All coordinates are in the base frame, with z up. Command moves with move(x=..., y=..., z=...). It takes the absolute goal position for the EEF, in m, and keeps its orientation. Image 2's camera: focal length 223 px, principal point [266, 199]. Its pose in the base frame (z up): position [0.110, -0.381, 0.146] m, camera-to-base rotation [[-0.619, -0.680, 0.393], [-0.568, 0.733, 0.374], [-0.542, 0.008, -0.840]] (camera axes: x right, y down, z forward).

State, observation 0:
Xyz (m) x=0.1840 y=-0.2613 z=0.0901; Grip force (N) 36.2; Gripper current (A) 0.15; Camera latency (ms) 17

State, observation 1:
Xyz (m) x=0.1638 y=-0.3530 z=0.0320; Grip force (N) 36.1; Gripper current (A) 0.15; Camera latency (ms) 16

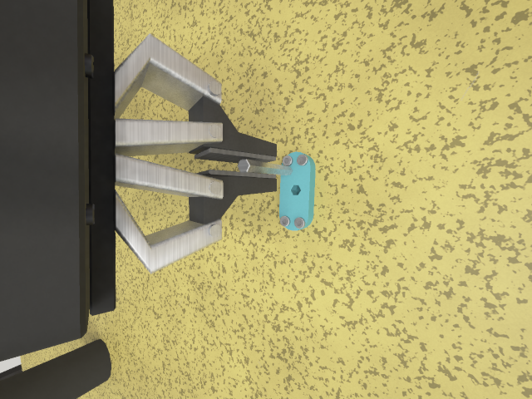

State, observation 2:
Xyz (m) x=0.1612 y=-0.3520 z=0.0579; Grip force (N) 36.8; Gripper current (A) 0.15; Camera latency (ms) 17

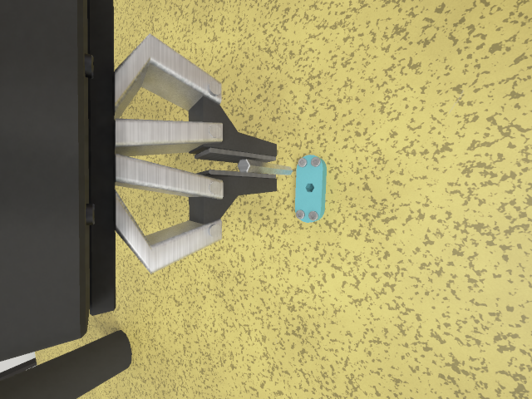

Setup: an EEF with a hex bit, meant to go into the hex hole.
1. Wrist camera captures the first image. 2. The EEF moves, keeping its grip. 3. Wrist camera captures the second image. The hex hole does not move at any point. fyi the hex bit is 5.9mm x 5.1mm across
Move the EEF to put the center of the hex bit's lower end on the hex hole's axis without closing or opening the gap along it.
move(x=0.1524, y=-0.3472, z=0.0579)
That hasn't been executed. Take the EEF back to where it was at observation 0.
move(x=0.1840, y=-0.2613, z=0.0901)
